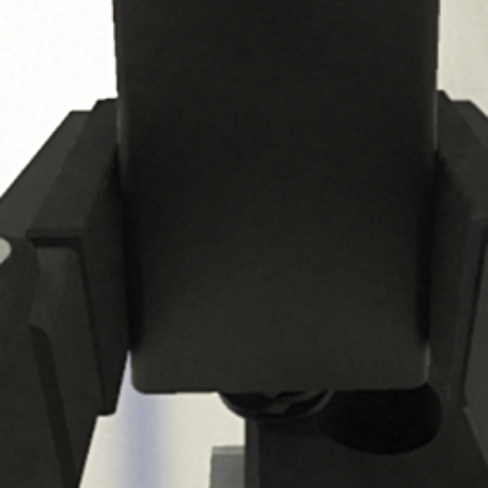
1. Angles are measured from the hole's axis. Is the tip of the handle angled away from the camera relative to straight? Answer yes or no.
yes
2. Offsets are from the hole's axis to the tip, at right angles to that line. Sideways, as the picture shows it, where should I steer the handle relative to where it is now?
Further right
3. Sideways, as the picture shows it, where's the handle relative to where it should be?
Too far left
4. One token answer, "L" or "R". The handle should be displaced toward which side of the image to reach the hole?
R
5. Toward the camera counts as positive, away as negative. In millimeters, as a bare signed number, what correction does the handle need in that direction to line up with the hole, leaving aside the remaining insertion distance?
2
